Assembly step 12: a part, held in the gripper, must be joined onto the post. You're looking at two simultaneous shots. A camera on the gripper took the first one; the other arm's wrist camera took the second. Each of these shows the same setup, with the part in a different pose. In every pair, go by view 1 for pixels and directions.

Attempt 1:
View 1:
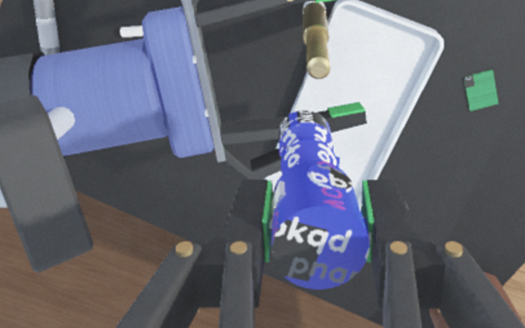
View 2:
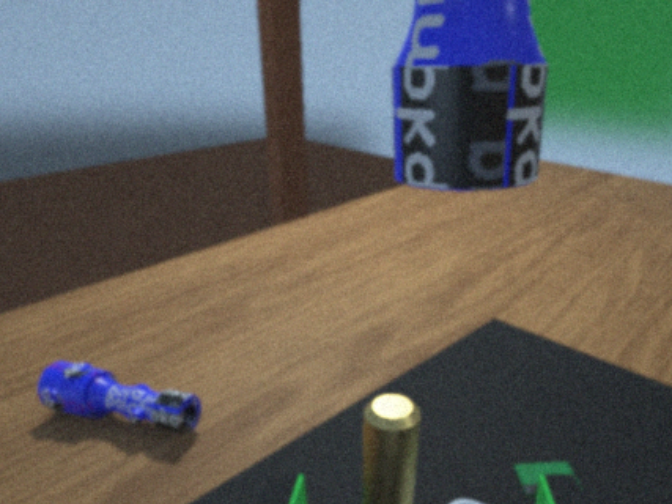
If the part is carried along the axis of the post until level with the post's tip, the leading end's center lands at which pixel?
[304, 88]

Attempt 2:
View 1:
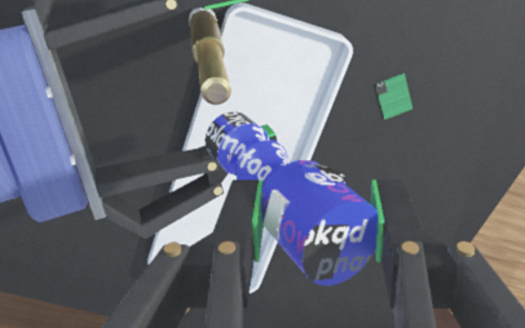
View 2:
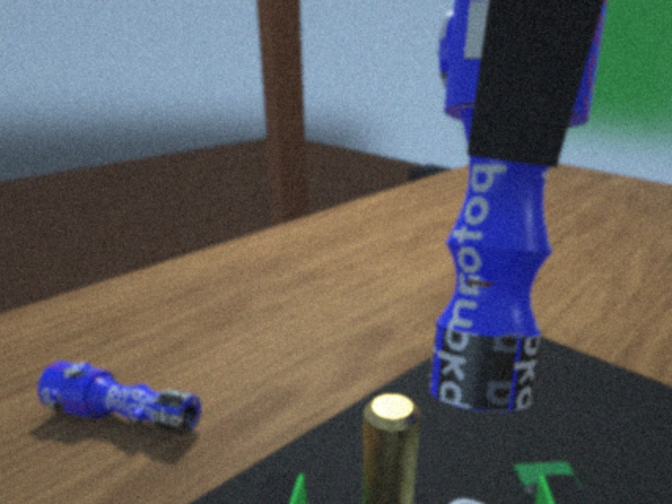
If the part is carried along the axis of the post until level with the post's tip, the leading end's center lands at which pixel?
[228, 132]

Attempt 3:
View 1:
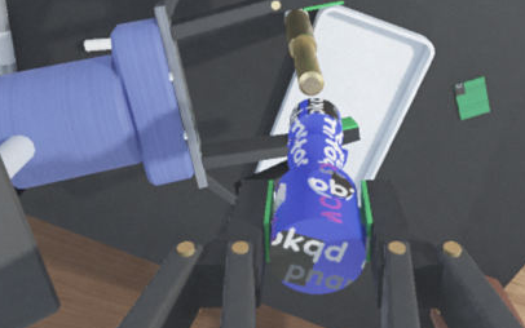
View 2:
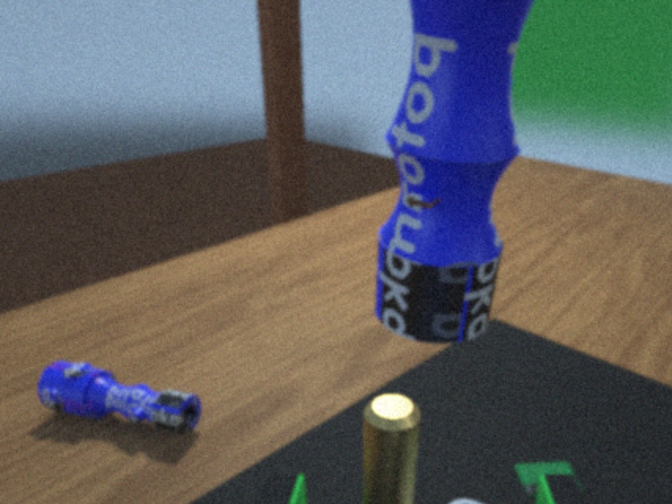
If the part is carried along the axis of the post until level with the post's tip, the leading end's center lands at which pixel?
[310, 98]

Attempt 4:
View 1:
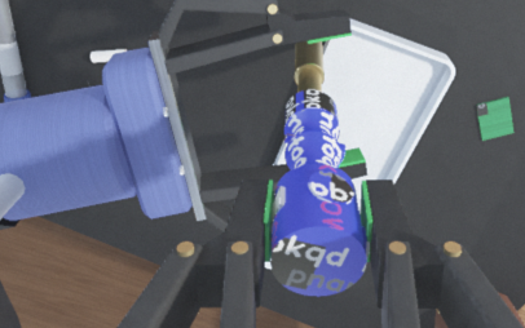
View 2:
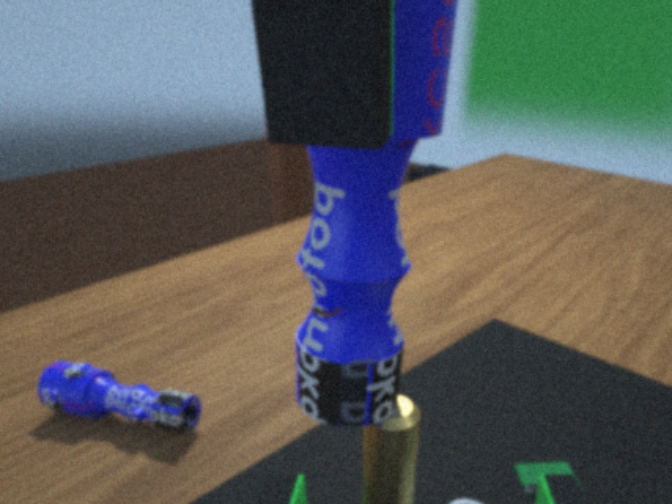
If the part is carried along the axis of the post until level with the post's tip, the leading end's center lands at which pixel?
[311, 111]
